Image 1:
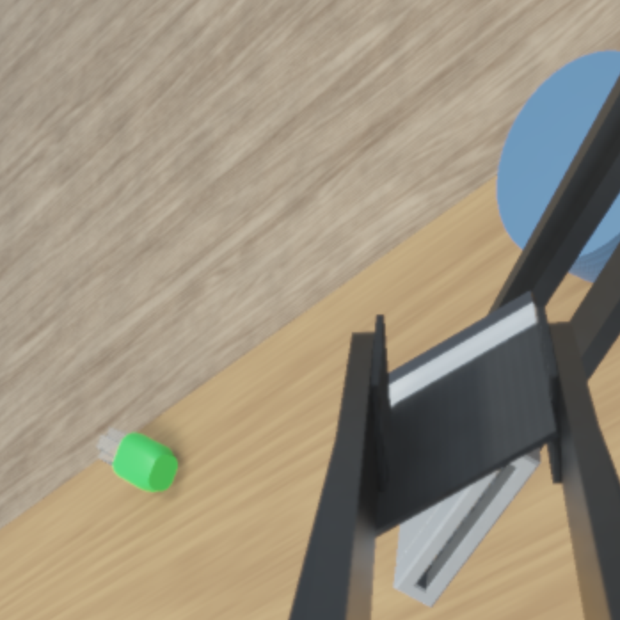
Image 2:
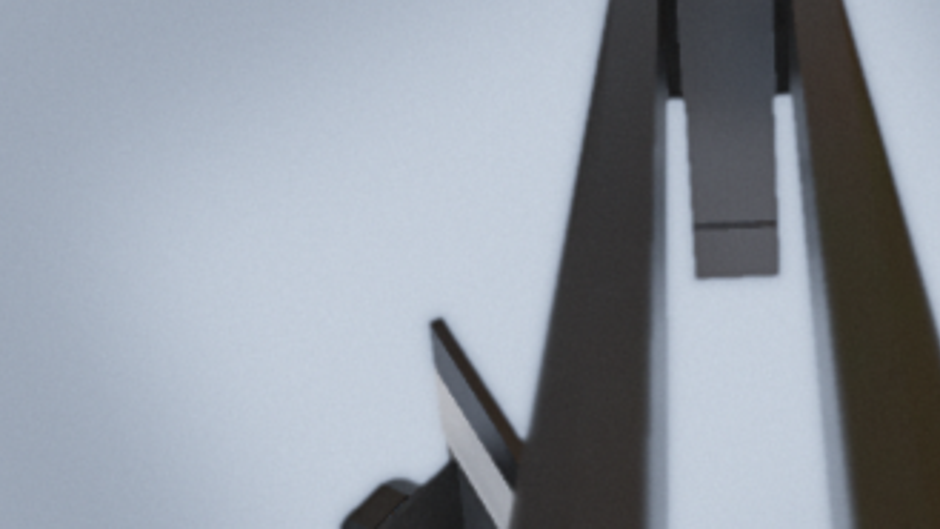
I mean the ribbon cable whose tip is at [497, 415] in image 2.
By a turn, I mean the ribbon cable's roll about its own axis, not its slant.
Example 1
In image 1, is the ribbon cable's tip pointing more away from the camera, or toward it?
Away
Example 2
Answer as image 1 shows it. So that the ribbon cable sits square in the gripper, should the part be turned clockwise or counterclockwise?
Clockwise
